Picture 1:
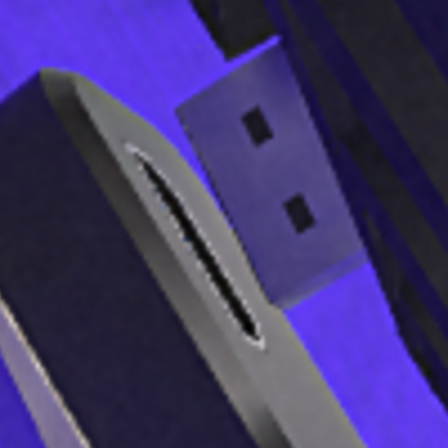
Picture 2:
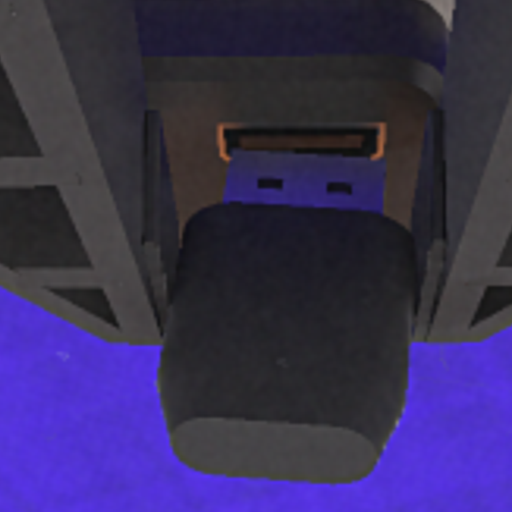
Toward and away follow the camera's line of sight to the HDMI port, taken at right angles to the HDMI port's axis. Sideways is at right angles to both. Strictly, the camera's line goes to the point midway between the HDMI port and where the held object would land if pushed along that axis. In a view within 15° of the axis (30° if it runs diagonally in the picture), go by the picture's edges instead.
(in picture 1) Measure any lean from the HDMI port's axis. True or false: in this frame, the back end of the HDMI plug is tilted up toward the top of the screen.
False
